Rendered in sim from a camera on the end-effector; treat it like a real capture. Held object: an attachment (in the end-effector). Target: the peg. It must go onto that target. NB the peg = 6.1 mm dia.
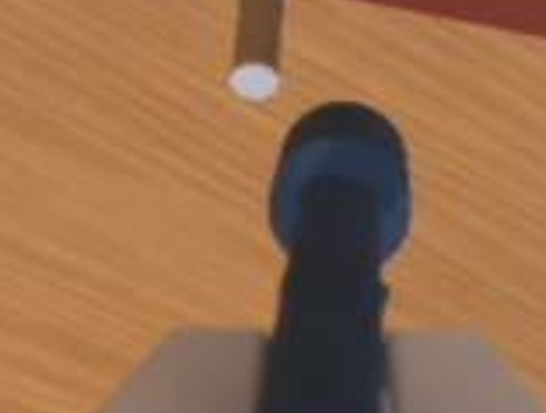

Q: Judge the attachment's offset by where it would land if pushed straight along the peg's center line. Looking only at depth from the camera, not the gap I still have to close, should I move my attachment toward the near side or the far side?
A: Toward the far side.
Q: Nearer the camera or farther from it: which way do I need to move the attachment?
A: Farther from it.
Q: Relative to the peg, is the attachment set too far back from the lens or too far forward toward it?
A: Too far forward toward the lens, 2 mm.
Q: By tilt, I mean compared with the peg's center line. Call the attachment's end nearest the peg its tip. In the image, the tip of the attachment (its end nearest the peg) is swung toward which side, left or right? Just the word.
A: right
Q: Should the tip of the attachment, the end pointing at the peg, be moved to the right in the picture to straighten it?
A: No
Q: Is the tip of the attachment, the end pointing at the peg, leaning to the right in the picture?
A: Yes
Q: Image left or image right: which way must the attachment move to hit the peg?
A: Image left
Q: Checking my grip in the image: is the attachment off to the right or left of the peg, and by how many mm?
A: Right, 11 mm
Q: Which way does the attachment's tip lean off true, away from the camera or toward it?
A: Away
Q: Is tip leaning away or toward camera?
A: away
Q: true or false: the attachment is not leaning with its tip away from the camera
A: false
